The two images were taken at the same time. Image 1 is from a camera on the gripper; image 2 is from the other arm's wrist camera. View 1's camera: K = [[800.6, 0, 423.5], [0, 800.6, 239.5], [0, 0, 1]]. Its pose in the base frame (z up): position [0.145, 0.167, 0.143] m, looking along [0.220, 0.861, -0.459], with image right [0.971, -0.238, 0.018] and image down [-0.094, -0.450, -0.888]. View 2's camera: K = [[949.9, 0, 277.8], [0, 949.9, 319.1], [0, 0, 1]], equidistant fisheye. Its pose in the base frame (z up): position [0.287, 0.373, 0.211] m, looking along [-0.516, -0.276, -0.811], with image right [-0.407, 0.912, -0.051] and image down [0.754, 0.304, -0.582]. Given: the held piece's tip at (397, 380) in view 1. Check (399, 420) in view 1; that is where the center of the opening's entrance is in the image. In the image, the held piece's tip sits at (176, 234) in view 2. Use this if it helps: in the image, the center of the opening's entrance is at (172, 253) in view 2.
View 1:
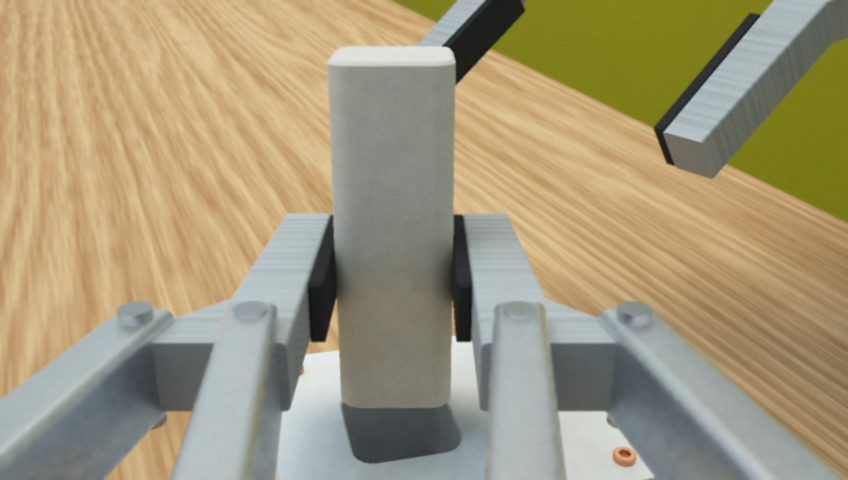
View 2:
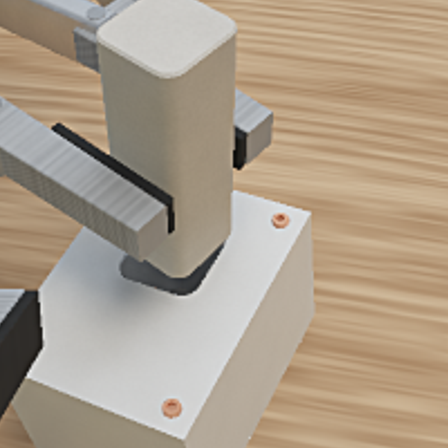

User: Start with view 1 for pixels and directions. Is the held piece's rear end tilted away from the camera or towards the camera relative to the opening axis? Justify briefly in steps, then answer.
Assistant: If it were straight, the held piece would be seen about 53° from end-on
It's seen about 60° from end-on
Its rear end leans 60 - 53 = 7° away from the camera, so its lower end points towards the camera
Answer: Away
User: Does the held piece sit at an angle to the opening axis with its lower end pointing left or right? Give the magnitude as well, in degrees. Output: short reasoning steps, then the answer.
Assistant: Lower end at (397, 380)
50 mm back along its center line: (393, 120)
If it were straight, that would be at (397, 130)
The difference has a component of 4.5 px left
At about 6.07 px/mm, that's 4.5 / 6.07 = 0.7 mm
Its rear end leans asin(0.7 / 50) = 1° that way, so its lower end points right
Answer: Right, 1°
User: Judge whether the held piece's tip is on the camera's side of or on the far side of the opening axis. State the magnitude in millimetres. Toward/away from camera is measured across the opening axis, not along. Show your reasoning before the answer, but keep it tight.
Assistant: View 1: lower end at (397, 380), opening at (399, 420)
View 2: lower end at (176, 234), opening at (172, 253)
Let g be the gap along the axis, d the offset away from view 1's camera, and s the offset to the right in view 1
s ≈ -0.6 mm
In view 1 it looks 7.3 mm out along the axis: 0.77 g + 0.64 d = 7.3
In view 2 it looks 4.2 mm out along the axis: 0.65 g - 0.58 d - 0.49 s = 4.2
Solving: g = 7.8 mm, d = 2.0 mm
Answer: Far side, 2.0 mm
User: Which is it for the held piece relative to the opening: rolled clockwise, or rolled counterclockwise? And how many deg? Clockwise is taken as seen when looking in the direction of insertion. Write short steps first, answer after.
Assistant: Across its lower end, its midline runs from (347, 380) to (446, 380)
Matched to the opening, that would run from (347, 386) to (445, 374)
So it's rolled about 14° clockwise
Answer: Clockwise, 14°
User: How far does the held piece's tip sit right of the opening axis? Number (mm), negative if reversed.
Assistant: -0.6
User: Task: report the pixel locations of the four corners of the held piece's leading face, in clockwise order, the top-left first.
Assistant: (351, 356), (445, 356), (448, 407), (342, 407)
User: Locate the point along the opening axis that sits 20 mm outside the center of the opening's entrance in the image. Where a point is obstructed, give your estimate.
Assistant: (400, 333)
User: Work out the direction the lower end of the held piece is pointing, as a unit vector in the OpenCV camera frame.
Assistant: [0.00, 0.94, 0.35]
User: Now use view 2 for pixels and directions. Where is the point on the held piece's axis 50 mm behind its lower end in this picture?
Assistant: (168, 72)
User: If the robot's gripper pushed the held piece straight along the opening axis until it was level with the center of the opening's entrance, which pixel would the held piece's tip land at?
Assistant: (180, 255)
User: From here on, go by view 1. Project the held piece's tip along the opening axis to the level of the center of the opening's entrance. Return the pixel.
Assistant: (396, 413)
